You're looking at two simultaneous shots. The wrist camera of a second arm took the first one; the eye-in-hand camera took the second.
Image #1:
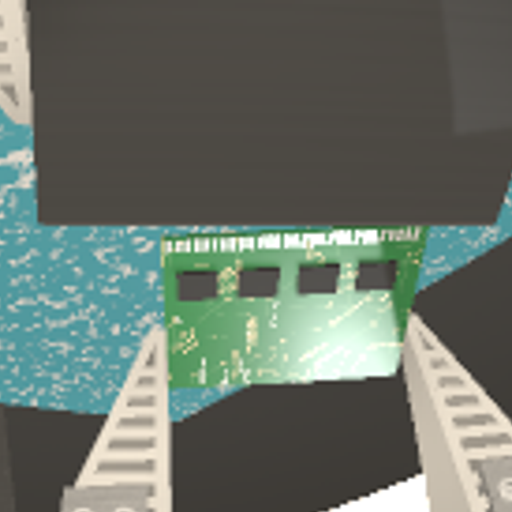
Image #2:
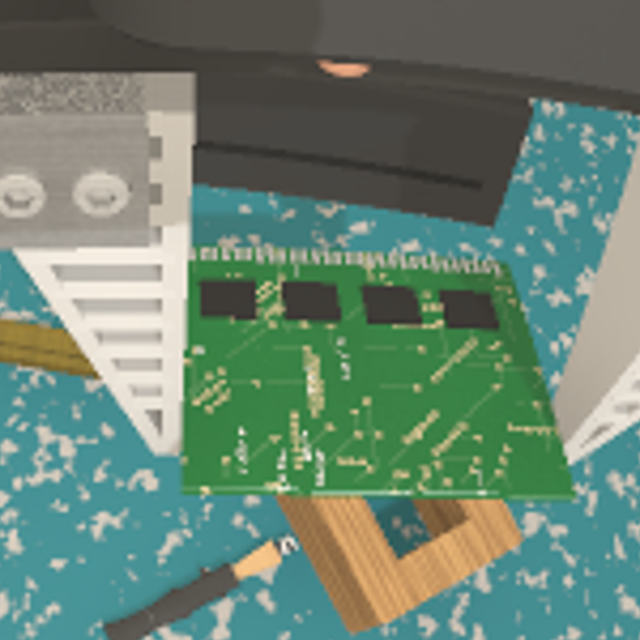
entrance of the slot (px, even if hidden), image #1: (297, 171)
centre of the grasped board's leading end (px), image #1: (297, 230)
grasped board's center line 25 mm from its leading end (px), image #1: (290, 309)
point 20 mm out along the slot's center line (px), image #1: (283, 249)
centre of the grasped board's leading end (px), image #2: (348, 253)
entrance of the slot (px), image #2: (328, 160)
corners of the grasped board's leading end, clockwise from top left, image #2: (185, 244), (502, 260), (500, 267), (185, 251)
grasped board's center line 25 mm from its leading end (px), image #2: (366, 355)
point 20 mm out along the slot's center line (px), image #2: (330, 221)
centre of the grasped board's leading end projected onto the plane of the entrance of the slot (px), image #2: (345, 190)
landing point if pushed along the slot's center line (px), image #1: (311, 153)
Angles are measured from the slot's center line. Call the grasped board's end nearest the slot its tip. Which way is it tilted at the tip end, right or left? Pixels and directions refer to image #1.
left
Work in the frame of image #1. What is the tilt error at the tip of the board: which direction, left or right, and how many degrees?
Left, 5°
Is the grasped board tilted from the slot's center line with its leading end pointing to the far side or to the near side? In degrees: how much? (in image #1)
near side, 4°
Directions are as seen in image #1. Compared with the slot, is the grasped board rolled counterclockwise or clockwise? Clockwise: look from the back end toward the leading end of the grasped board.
counterclockwise
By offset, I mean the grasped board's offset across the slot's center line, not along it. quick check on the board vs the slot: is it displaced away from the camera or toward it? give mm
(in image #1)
away from the camera, 7 mm
